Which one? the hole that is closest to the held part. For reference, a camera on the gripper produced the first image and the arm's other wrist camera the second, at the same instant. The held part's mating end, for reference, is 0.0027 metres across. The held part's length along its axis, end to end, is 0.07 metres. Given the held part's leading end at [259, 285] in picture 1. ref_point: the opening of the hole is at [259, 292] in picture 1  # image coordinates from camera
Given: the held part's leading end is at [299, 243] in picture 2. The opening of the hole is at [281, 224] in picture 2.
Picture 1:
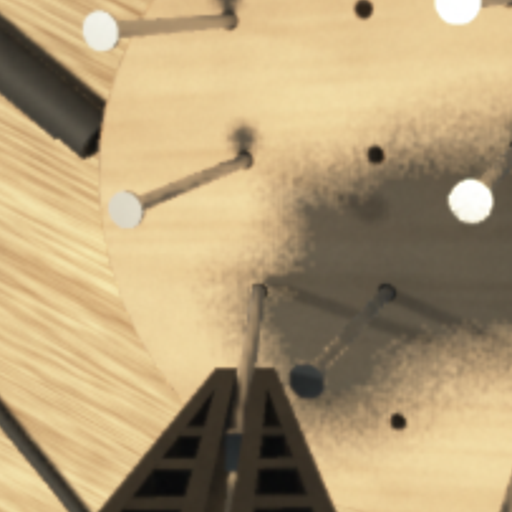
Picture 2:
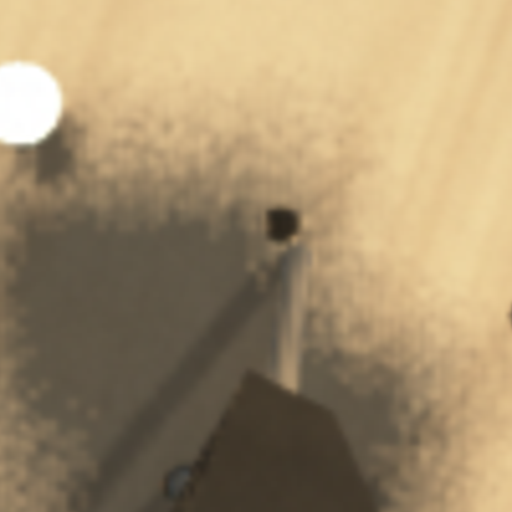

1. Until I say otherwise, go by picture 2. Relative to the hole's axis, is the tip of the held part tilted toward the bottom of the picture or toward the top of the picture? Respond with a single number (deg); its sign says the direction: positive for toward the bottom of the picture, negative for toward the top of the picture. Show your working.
Tip at [299, 243]
30 mm back along its center line: [285, 357]
If it were straight, that would be at [347, 249]
The difference has a component of 108.6 px toward the bottom of the picture
At about 11.8 px/mm, that's 108.6 / 11.8 = 9.2 mm
Its rear end leans asin(9.2 / 30) = 18° that way, so its tip points toward the top of the picture
Answer: -18

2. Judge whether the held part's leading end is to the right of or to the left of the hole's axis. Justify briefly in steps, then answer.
Tip at [299, 243], hole at [281, 224]
Gap along the axis ≈ 2.4 mm
Pushed straight in, it lands at [296, 243]
Its miss has a component of 15.4 px to the right
Scale that way ≈ 9.9 px/mm
Offset = 15.4 / 9.9 = 1.6 mm
Answer: Right

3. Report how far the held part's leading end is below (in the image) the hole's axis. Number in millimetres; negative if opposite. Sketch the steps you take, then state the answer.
Tip at [299, 243], hole at [281, 224]
Gap along the axis ≈ 2.4 mm
Pushed straight in, it lands at [296, 243]
Its miss has a component of 18.7 px toward the bottom of the picture
Scale that way ≈ 9.94 px/mm
Offset = 18.7 / 9.94 = 1.9 mm
Answer: 1.9

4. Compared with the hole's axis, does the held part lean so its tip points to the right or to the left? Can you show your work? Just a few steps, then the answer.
Tip at [299, 243]
30 mm back along its center line: [285, 357]
If it were straight, that would be at [347, 249]
The difference has a component of 57.6 px to the left
At about 11.69 px/mm, that's 57.6 / 11.69 = 4.9 mm
Its rear end leans asin(4.9 / 30) = 9° that way, so its tip points to the right
Answer: Right
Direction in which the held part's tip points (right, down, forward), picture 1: [-0.07, -0.25, 0.97]
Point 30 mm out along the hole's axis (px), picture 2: [325, 226]
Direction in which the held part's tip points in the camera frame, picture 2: [-0.07, -0.25, 0.97]
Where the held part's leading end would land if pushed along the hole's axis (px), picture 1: [263, 282]

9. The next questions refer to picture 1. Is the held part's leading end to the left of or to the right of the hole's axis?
Right

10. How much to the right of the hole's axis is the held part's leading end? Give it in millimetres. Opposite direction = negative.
1.0
